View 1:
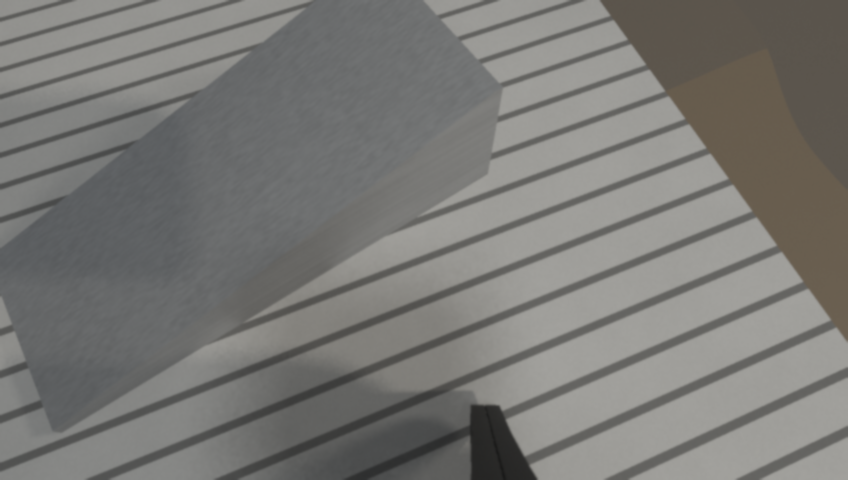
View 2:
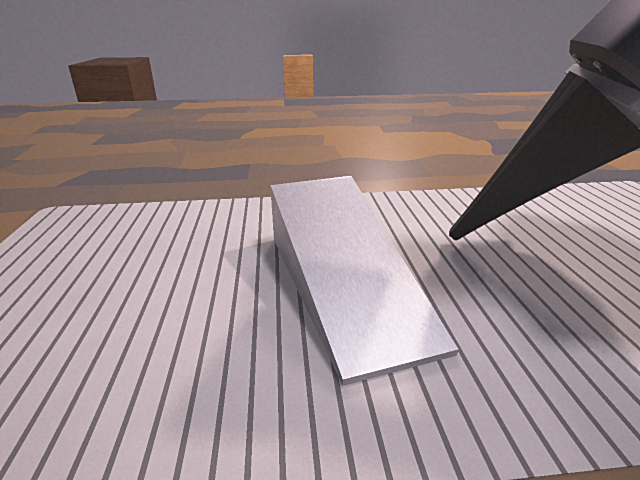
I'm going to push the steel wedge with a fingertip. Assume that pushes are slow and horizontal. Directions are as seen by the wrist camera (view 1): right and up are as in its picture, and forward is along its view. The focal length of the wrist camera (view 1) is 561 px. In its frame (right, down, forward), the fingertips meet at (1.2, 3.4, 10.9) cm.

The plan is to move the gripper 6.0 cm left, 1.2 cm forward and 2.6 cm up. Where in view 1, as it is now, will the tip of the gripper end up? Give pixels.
(199, 277)

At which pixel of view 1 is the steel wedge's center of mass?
(294, 162)

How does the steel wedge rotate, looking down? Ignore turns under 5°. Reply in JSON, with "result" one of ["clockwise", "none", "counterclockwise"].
{"result": "clockwise"}

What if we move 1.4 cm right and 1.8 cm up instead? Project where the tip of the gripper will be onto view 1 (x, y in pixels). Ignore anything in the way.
(555, 323)

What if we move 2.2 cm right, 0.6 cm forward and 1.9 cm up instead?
(590, 312)
